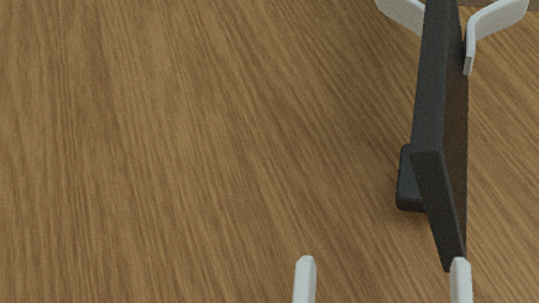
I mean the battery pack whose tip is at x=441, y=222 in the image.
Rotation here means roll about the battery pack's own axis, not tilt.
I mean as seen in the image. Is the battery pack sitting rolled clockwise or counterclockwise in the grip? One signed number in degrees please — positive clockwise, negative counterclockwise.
-17
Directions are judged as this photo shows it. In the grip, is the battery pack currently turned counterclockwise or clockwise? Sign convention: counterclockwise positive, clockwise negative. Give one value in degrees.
17
